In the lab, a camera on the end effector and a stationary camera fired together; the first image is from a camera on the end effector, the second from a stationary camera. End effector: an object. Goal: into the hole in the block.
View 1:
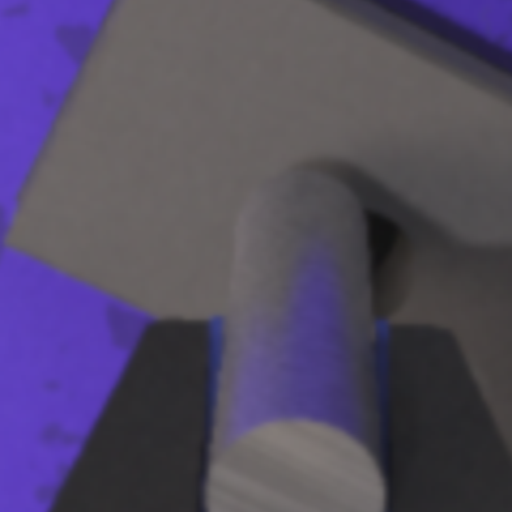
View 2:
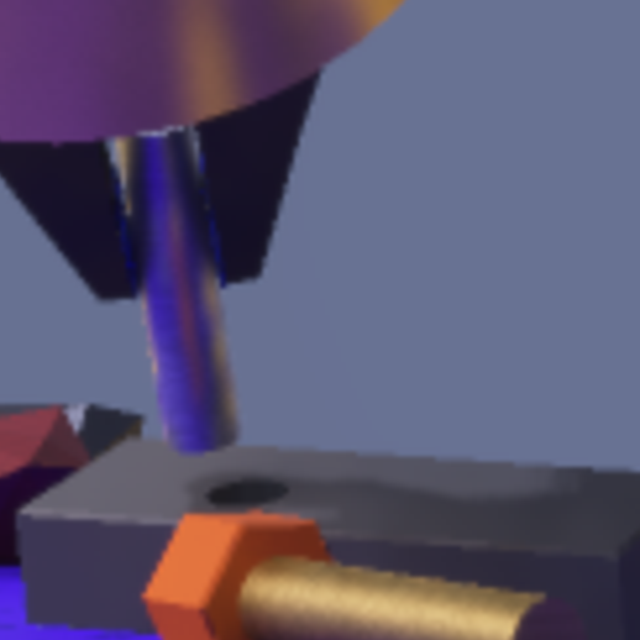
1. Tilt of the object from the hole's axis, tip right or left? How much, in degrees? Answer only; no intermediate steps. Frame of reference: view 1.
5° right
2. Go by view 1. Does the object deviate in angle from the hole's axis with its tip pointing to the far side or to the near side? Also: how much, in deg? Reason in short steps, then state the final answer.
Tip at (302, 230)
30 mm back along its center line: (297, 398)
If it were straight, that would be at (329, 361)
The difference has a component of 29.5 px to the far side
At about 14.75 px/mm, that's 29.5 / 14.75 = 2.0 mm
Its tail end leans asin(2.0 / 30) = 4° that way, so its tip points to the near side
Answer: 4° to the near side
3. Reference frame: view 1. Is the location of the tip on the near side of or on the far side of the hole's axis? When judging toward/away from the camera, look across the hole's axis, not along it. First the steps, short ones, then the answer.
View 1: tip at (302, 230), hole at (354, 269)
View 2: tip at (204, 436), hole at (247, 493)
Let g be the gap along the axis, d the offset away from view 1's camera, and s the offset to the right in view 1
s ≈ -3.3 mm
In view 1 it looks -4.1 mm out along the axis: 0.31 g + 0.95 d + 0.03 s = -4.1
In view 2 it looks 7.6 mm out along the axis: 0.95 g - 0.3 d + 0.08 s = 7.6
Solving: g = 6.3 mm, d = -6.3 mm
Answer: Near side
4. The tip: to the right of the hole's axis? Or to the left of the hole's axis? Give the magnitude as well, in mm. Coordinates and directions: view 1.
3.3 mm left
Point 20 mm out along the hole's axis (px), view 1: (377, 351)
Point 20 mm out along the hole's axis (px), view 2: (234, 342)
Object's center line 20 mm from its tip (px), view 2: (181, 291)
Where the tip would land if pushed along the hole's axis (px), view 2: (208, 484)
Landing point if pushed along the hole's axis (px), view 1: (297, 209)
